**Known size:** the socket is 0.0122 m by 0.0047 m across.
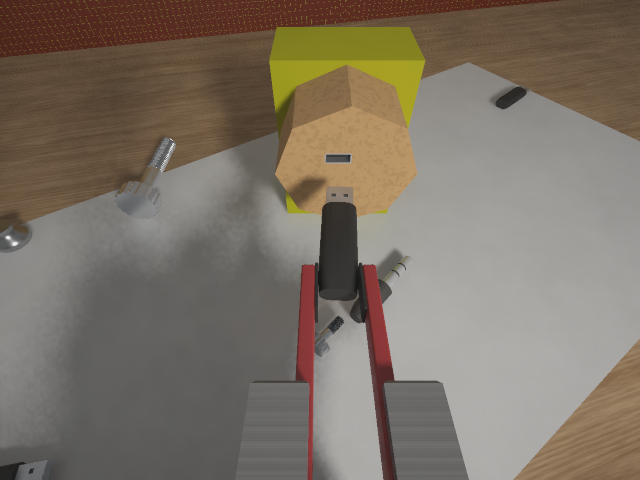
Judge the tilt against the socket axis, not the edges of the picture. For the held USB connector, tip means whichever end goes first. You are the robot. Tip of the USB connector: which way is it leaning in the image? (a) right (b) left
a

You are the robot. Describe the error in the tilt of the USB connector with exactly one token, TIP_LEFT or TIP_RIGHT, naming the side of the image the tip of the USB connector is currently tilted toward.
TIP_RIGHT

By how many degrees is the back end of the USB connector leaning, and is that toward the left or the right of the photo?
3°, toward the left.
